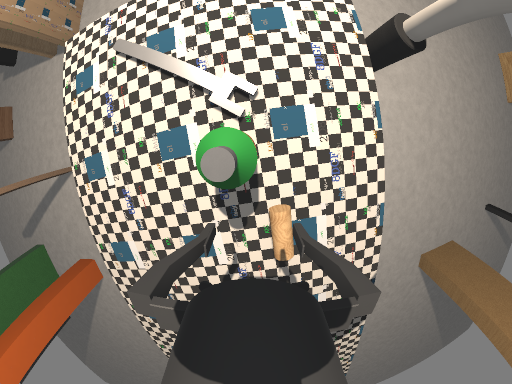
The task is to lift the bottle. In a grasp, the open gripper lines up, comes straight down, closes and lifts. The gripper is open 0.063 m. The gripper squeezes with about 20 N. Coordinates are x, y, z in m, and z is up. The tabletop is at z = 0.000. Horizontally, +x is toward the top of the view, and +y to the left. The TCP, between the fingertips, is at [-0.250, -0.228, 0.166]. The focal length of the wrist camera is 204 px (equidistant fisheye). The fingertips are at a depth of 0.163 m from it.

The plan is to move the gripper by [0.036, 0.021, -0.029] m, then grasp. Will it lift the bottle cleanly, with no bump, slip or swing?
No.
